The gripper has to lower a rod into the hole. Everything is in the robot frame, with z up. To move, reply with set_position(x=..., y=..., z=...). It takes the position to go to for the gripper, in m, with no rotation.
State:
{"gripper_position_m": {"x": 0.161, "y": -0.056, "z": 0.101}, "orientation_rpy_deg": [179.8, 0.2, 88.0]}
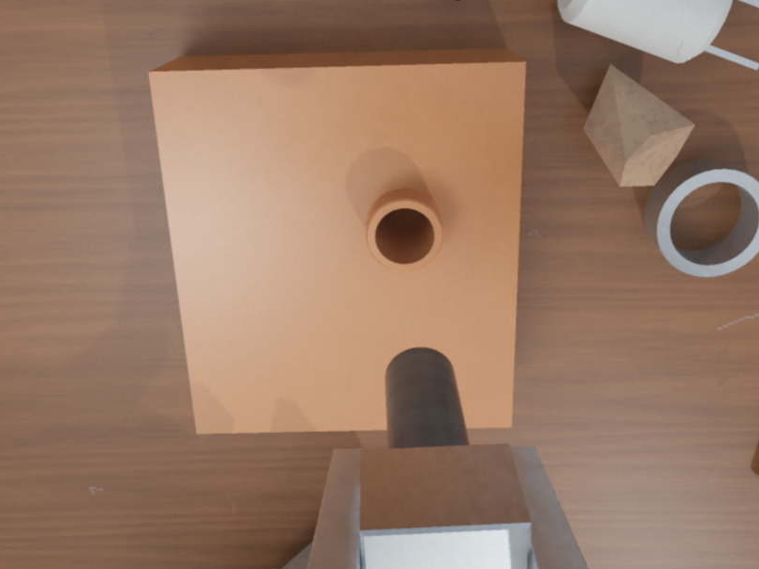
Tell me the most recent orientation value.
[179.8, 0.2, 88.0]

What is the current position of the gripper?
{"x": 0.161, "y": -0.056, "z": 0.101}

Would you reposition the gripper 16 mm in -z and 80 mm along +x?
set_position(x=0.241, y=-0.056, z=0.085)
